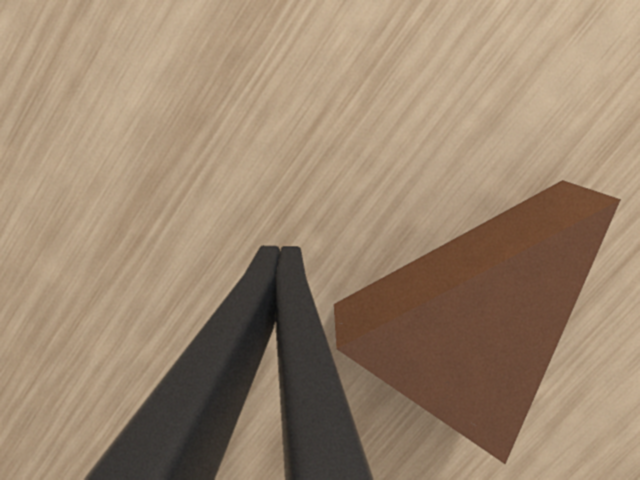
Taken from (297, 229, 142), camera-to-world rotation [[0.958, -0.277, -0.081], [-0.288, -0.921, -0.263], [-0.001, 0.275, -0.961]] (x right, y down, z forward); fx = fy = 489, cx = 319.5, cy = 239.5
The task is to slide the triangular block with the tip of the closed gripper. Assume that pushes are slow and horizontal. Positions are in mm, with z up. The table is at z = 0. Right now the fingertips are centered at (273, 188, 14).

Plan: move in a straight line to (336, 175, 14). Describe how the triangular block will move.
It slides, and turns clockwise by about 15° (seen from above).
